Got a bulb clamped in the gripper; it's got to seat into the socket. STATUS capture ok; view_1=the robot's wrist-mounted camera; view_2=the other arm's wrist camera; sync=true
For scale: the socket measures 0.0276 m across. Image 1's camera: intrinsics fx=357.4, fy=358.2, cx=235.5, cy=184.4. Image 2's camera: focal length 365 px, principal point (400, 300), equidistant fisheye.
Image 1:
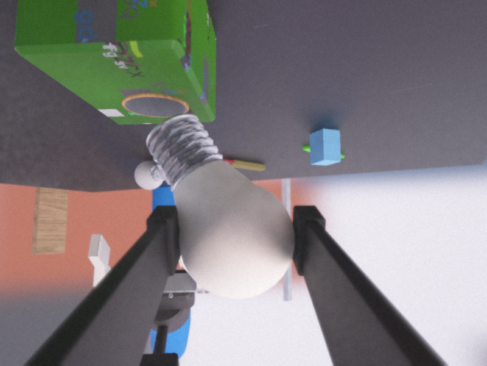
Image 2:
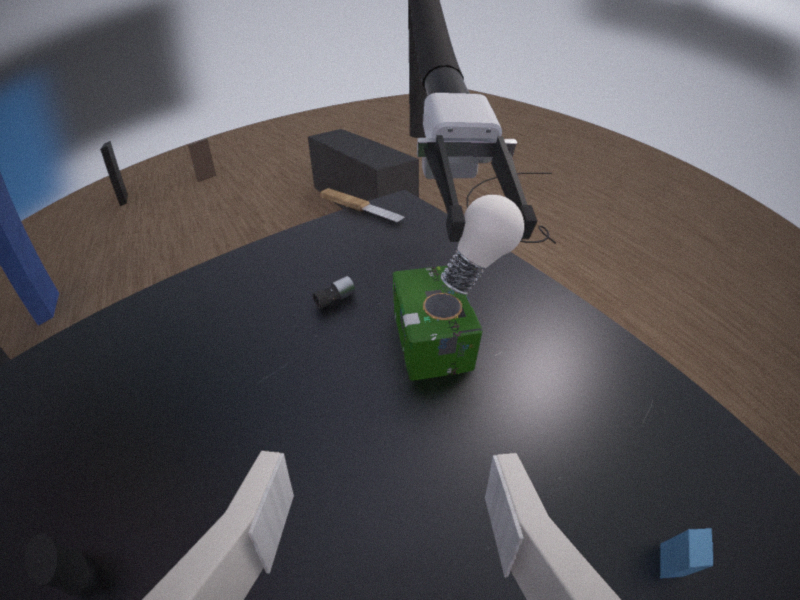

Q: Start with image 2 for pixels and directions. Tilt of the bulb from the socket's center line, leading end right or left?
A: Left

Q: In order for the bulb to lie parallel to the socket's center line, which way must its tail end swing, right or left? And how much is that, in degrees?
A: 27° left

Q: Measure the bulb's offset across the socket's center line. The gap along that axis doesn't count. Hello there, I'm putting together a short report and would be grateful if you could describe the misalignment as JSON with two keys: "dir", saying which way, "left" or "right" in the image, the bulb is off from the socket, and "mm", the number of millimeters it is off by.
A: {"dir": "right", "mm": 7.0}

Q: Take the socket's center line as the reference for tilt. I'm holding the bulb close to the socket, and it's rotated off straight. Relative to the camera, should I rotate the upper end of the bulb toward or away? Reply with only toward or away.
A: toward

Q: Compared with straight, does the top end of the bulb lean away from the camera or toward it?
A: away

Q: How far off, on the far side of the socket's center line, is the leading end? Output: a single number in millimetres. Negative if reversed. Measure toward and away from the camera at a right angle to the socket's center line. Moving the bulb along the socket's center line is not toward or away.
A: 9.2
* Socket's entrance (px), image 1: (156, 107)
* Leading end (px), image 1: (172, 131)
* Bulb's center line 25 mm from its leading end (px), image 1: (200, 178)
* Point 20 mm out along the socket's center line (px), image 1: (154, 150)
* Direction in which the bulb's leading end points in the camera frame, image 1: [-0.52, -0.81, 0.28]
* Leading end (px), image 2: (453, 285)
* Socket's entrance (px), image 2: (442, 305)
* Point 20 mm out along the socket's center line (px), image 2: (444, 285)
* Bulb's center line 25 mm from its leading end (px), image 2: (471, 258)
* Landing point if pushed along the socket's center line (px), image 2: (452, 298)
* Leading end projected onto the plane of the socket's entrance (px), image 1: (172, 102)

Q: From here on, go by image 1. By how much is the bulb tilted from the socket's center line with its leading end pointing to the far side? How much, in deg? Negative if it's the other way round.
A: 19

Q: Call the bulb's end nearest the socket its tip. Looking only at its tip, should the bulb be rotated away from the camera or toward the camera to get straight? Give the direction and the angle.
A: Toward the camera, 19°
